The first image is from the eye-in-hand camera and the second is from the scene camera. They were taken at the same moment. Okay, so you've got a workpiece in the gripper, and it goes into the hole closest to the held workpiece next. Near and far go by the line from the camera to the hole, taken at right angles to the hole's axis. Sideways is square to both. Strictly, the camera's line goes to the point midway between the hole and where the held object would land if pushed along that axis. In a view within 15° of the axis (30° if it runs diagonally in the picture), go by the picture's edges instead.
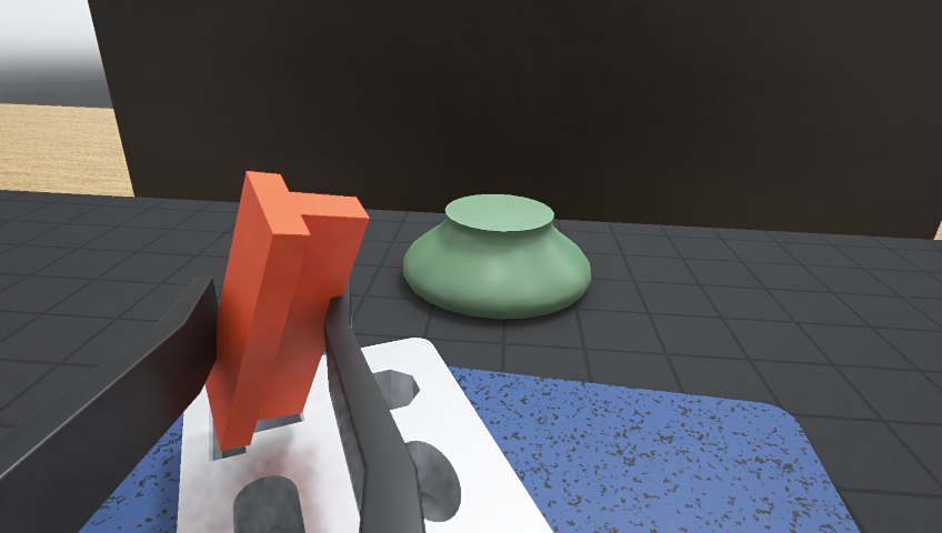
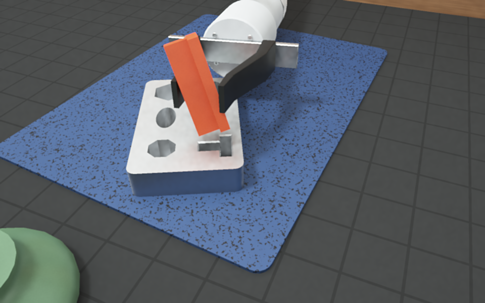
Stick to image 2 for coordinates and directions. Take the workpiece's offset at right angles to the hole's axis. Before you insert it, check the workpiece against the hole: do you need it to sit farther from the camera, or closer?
Closer

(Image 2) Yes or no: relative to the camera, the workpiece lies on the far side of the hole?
Yes

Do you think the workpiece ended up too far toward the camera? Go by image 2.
No

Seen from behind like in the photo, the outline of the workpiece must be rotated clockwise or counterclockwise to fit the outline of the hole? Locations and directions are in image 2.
clockwise

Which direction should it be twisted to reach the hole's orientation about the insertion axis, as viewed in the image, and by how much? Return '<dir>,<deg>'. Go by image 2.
clockwise,9.1

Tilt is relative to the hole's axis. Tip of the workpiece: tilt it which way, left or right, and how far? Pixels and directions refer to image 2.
15.5° to the left

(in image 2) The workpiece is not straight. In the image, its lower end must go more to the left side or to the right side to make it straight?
left

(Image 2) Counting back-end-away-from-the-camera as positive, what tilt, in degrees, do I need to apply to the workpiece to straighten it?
-14.9 degrees

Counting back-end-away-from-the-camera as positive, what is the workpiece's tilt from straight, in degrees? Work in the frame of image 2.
14.9 degrees

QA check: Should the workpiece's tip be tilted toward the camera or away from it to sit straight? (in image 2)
The tip should be tilted 14.9° away from the camera.
